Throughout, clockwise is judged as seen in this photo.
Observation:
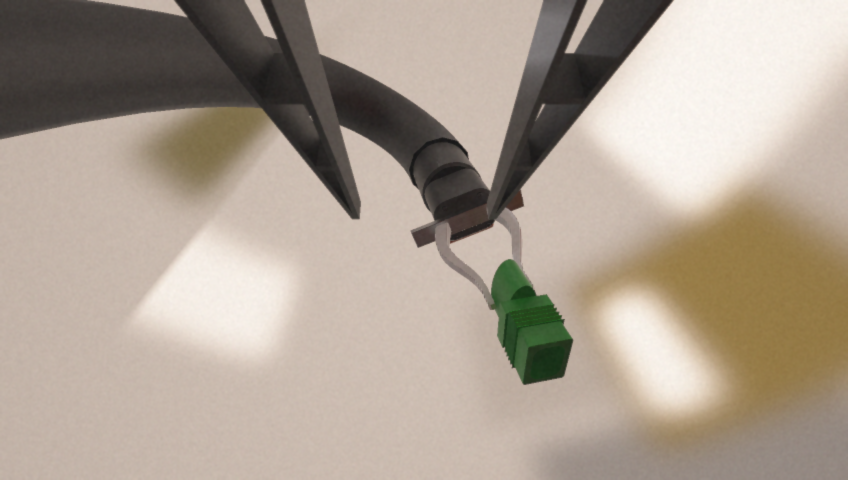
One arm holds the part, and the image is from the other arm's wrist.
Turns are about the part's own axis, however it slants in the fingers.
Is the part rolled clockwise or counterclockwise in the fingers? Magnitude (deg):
Clockwise, 16°

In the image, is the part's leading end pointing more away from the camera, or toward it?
Toward
